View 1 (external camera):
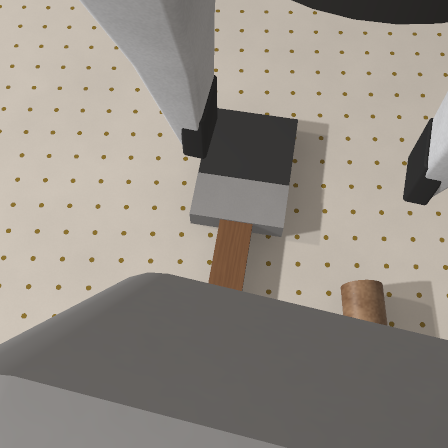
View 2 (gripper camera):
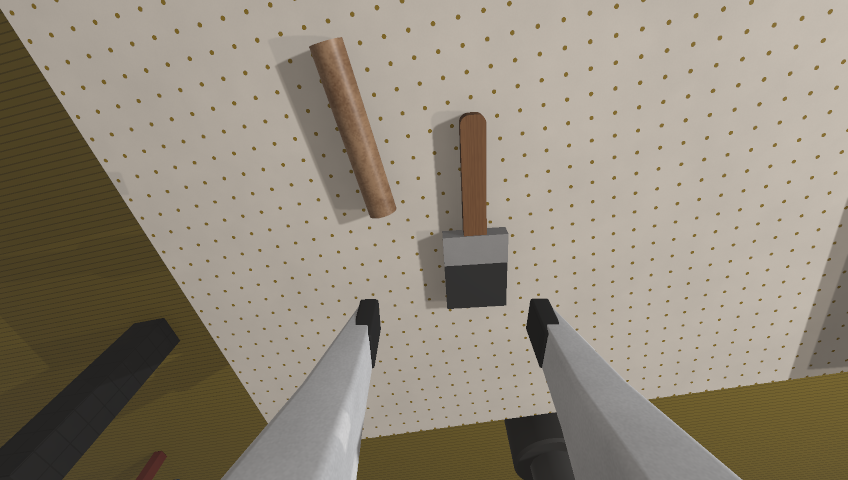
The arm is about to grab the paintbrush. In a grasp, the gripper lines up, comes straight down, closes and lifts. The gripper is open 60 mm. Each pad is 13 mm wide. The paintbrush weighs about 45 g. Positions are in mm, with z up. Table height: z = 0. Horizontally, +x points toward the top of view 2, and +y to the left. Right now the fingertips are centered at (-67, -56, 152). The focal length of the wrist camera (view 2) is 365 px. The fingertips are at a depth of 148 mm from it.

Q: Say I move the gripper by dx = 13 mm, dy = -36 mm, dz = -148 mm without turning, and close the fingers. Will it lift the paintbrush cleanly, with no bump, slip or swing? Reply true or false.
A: true
